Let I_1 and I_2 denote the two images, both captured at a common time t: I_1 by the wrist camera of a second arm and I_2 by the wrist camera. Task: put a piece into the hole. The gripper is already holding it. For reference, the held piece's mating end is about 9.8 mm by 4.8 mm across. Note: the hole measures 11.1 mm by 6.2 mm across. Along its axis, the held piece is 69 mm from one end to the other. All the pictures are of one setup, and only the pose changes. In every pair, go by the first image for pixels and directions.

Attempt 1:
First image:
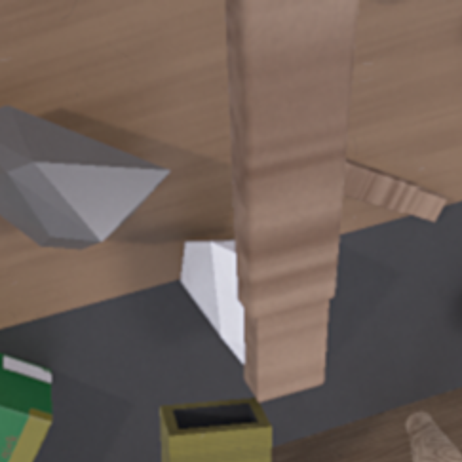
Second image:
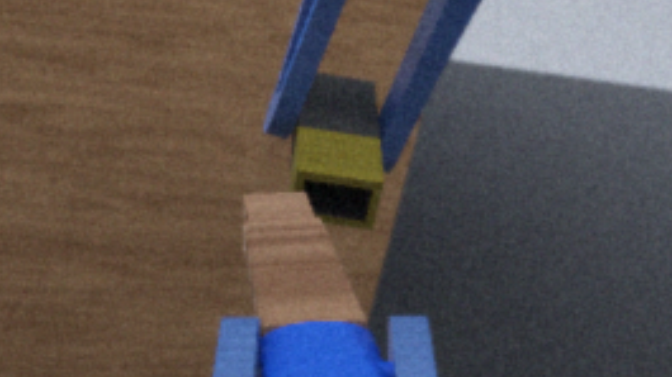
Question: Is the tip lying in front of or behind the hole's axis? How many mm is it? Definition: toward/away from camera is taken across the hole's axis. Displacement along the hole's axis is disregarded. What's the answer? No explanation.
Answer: Behind, 2.7 mm
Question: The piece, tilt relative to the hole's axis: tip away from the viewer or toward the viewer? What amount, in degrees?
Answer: Away, 15°
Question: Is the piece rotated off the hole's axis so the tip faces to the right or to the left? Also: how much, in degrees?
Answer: Right, 2°
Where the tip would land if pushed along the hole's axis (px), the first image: [282, 408]
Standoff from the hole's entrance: 3.9 mm

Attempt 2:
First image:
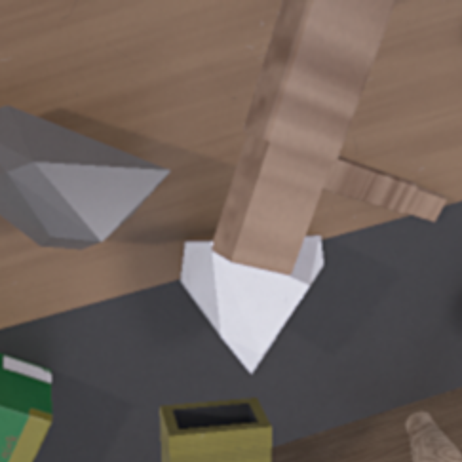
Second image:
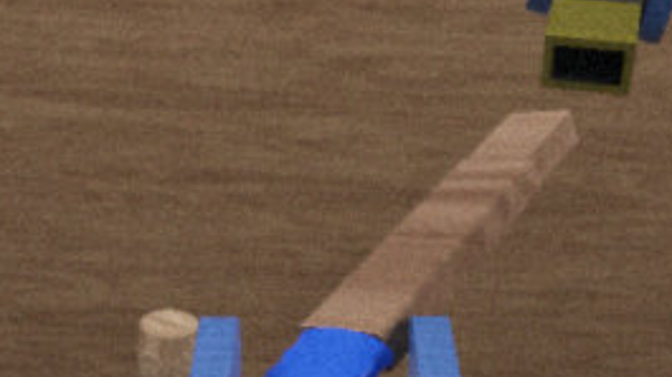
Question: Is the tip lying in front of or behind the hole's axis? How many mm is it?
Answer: Behind, 0.7 mm
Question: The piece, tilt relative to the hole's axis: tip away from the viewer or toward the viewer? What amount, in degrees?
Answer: Toward, 9°
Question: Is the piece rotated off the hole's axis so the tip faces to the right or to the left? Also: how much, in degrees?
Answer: Left, 18°
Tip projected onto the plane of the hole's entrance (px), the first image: [247, 414]
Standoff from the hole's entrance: 21.2 mm
